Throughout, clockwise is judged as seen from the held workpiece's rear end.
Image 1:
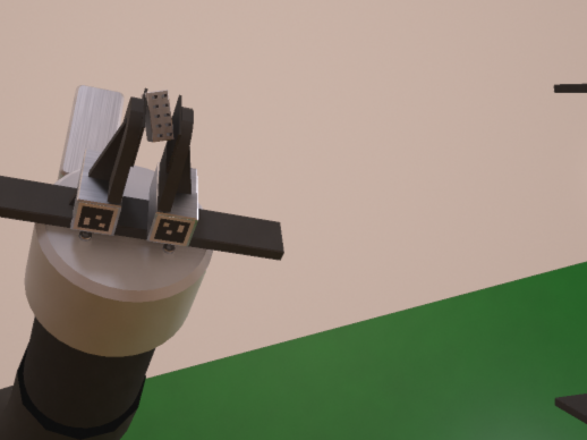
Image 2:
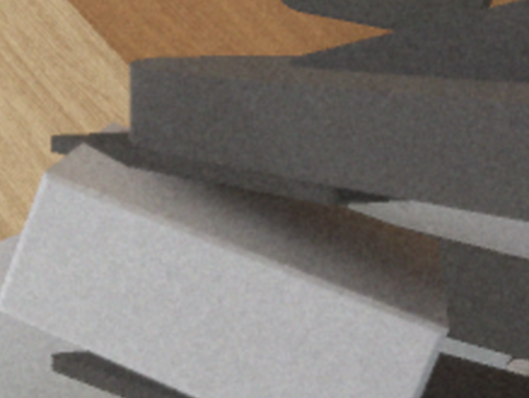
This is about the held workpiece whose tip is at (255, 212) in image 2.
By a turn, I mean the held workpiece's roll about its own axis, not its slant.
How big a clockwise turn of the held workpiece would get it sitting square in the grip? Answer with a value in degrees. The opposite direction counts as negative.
-19
